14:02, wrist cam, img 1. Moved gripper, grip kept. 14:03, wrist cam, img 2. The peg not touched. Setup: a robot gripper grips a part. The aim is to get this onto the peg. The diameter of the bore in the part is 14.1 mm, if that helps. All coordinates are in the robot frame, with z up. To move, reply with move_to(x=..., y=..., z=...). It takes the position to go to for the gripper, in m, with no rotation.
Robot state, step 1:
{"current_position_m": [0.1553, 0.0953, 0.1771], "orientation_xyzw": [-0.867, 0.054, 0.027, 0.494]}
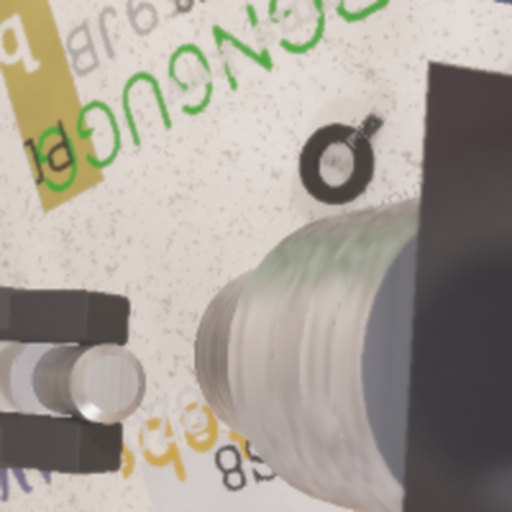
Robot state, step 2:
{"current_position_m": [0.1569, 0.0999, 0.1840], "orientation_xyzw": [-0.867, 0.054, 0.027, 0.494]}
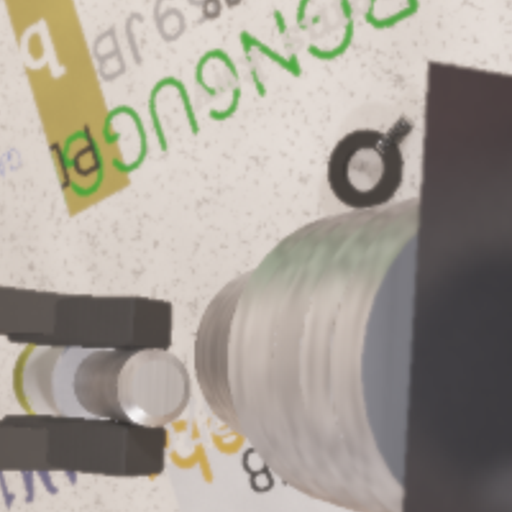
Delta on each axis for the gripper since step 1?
[0.0016, 0.0046, 0.0069]
